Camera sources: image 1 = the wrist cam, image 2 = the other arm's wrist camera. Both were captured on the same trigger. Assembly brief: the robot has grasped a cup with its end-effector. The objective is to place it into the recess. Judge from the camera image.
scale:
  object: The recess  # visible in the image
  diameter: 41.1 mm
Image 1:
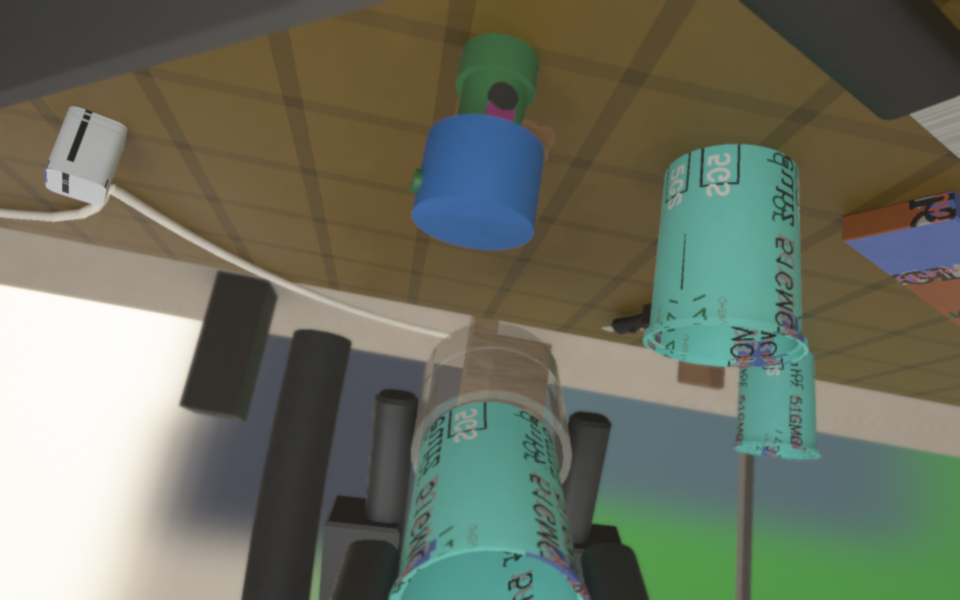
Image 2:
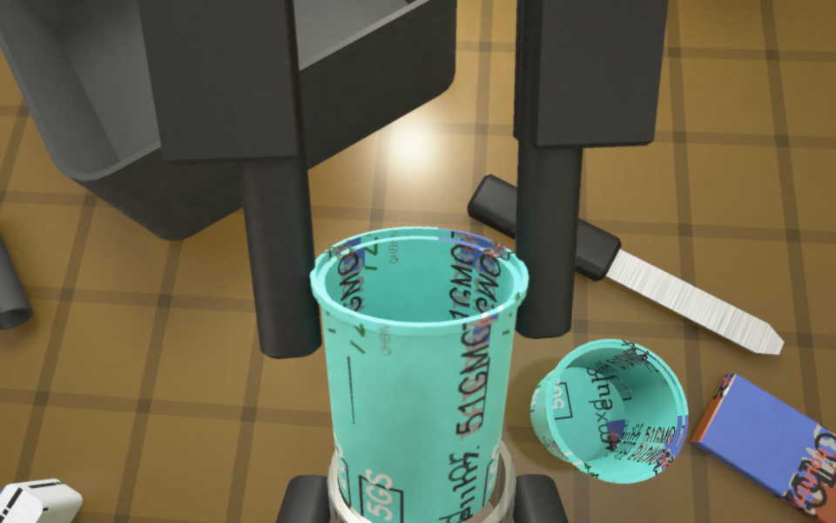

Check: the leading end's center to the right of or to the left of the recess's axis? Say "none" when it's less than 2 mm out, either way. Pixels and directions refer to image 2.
none
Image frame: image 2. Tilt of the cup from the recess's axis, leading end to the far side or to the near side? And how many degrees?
0 degrees
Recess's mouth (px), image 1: [491, 458]
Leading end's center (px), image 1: [487, 458]
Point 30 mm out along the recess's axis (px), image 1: [490, 538]
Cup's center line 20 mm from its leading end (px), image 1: [487, 508]
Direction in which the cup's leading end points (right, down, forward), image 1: [0.00, -0.43, 0.90]
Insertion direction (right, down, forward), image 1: [0.02, -0.43, 0.90]
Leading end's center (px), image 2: [417, 465]
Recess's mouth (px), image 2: [421, 467]
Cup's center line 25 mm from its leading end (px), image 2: [418, 383]
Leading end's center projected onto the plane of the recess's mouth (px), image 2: [417, 467]
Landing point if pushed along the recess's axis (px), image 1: [487, 457]
